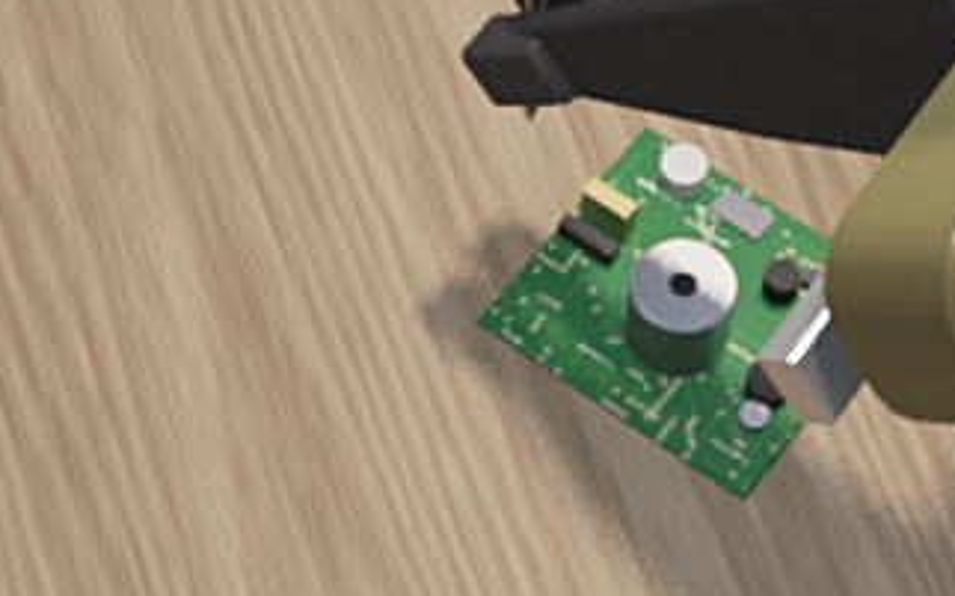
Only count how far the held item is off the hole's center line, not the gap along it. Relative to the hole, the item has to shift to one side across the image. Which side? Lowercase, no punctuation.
right
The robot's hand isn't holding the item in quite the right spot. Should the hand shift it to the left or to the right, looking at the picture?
It should shift it to the right.
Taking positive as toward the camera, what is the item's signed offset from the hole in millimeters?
-18.8 mm
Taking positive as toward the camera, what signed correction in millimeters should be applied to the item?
+18.8 mm
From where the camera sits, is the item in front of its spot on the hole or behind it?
behind
